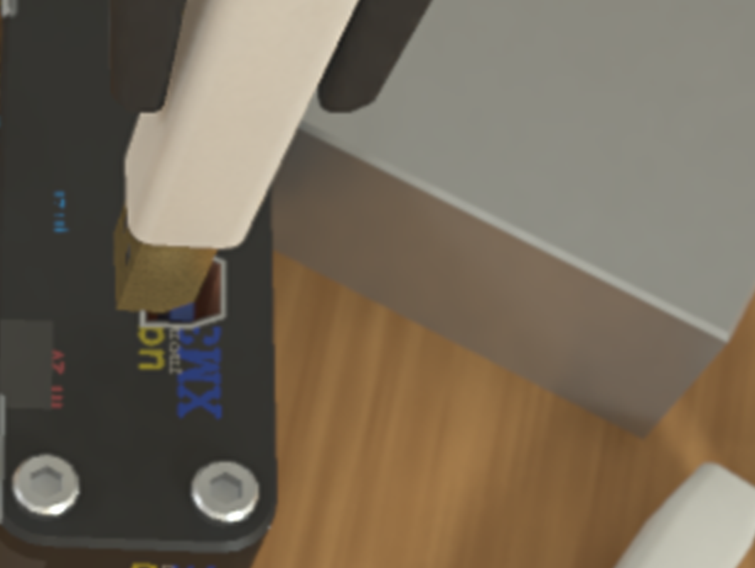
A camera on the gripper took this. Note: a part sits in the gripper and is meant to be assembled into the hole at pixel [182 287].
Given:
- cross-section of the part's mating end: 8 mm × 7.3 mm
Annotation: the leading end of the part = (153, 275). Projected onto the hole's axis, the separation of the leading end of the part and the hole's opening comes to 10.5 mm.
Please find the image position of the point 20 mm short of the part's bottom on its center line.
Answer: (207, 141)

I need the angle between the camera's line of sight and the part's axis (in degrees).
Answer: 35 deg

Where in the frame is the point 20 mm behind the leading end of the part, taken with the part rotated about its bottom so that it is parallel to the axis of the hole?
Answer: (184, 140)

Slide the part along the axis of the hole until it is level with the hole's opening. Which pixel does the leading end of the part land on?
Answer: (139, 334)

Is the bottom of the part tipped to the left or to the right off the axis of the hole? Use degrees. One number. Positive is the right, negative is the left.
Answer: -5

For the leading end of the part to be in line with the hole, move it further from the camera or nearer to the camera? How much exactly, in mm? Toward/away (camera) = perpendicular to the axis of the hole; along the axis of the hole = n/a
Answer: Further, 6.2 mm

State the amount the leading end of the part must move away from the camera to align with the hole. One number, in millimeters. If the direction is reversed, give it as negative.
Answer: +6.2
